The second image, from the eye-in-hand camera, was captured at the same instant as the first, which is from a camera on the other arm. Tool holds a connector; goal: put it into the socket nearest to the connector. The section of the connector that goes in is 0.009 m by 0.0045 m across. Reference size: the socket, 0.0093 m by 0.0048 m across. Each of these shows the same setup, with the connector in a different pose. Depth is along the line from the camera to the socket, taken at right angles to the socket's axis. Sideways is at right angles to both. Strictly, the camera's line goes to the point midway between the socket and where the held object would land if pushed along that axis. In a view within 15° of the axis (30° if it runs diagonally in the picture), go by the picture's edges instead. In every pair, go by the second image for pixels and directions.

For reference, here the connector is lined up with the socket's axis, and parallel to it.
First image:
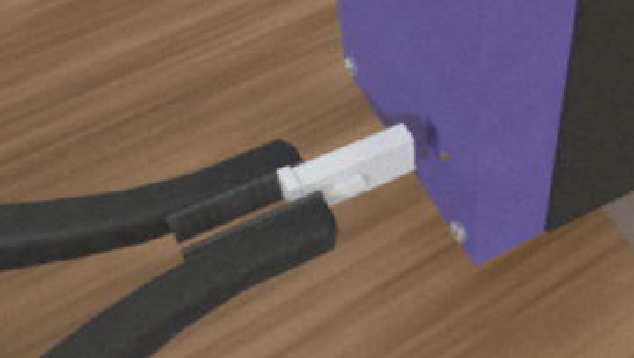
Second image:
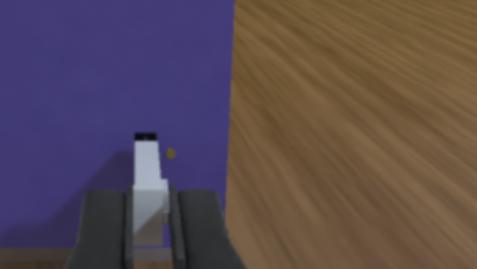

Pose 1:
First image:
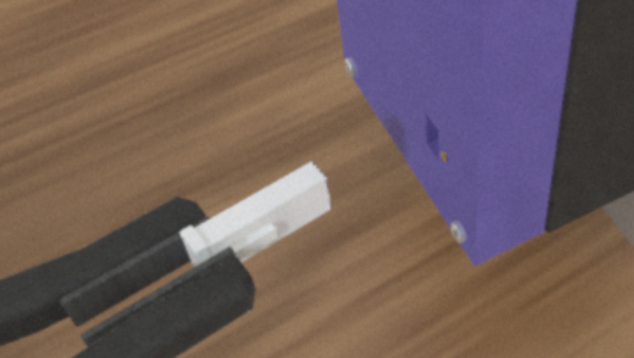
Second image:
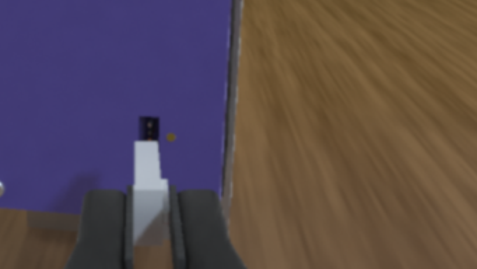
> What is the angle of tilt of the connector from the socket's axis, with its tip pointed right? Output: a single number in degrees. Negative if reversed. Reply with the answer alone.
-9

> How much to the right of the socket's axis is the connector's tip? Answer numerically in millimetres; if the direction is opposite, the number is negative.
1.5

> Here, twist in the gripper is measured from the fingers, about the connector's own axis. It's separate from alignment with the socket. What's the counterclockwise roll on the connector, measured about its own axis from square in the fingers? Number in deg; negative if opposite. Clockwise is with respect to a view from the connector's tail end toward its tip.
0

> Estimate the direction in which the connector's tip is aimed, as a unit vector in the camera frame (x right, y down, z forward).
[0.00, -0.32, 0.95]

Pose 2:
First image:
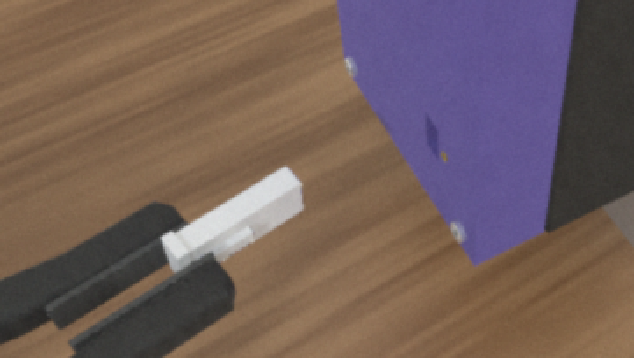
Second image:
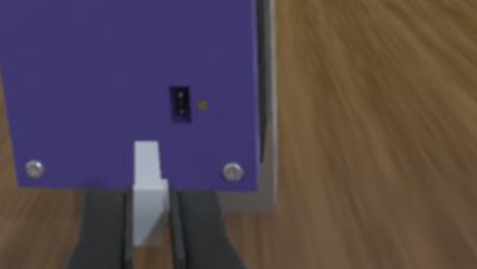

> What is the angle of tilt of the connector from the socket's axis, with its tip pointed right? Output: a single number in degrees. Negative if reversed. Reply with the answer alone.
-10

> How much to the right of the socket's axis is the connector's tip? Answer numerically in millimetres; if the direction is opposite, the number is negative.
-1.7

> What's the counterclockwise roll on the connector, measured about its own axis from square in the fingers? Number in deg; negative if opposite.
0

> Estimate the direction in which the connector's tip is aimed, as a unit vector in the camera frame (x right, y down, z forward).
[0.00, -0.32, 0.95]

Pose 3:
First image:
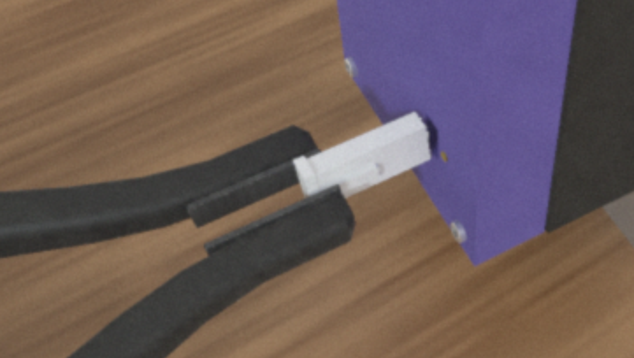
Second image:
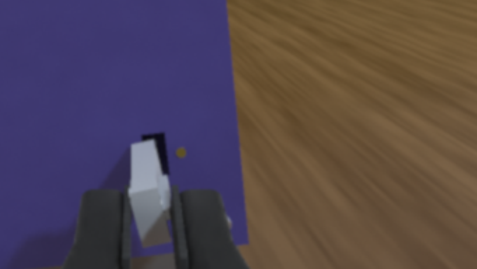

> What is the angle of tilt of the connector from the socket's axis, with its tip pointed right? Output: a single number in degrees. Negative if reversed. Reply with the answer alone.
0

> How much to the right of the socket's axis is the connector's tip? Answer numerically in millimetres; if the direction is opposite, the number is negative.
-1.6

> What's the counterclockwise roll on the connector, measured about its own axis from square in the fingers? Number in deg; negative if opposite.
13

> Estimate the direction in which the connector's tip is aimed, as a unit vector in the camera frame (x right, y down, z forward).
[0.00, -0.32, 0.95]

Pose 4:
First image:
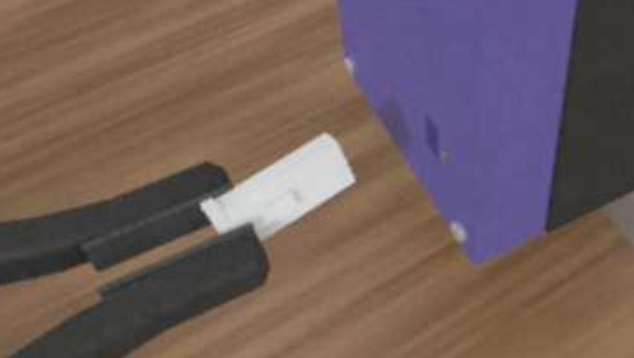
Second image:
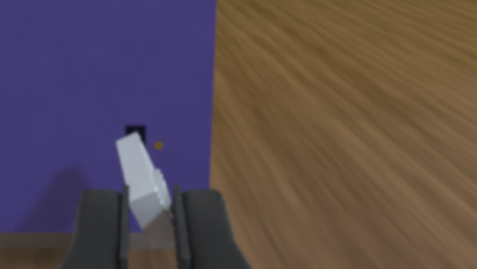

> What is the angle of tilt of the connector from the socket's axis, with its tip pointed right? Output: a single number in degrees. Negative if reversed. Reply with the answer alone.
-7

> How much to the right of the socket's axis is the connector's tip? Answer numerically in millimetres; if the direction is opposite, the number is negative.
-0.1

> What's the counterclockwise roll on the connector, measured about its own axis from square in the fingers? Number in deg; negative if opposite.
23

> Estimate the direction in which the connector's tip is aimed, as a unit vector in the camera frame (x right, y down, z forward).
[-0.13, -0.40, 0.91]
